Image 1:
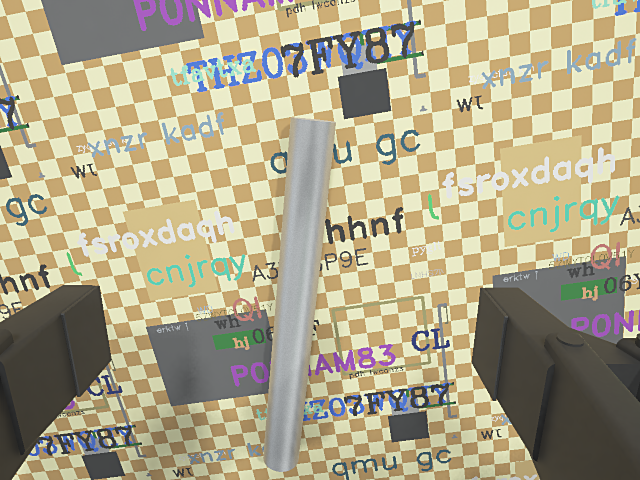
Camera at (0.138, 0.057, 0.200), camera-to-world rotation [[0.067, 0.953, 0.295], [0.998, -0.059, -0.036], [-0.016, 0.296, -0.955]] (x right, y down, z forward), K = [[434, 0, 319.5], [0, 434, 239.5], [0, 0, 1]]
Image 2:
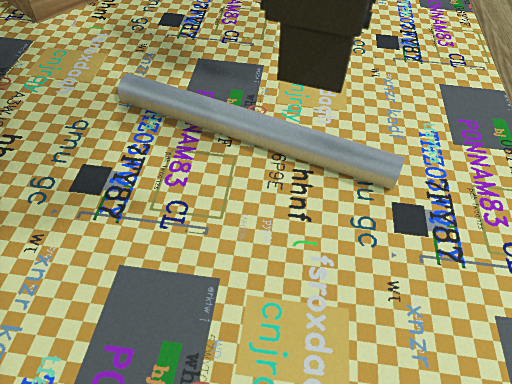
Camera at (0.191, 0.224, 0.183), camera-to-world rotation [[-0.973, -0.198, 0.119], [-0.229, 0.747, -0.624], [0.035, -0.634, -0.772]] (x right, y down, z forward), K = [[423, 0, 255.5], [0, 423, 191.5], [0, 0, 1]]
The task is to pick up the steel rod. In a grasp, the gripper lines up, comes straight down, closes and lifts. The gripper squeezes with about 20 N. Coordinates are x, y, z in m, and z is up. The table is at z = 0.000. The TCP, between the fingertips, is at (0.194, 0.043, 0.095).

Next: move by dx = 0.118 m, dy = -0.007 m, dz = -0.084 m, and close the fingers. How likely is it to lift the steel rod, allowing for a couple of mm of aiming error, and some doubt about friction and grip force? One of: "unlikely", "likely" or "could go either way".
could go either way

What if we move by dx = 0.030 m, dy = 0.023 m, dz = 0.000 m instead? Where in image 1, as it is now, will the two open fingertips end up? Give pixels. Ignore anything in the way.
(207, 412) and (553, 416)
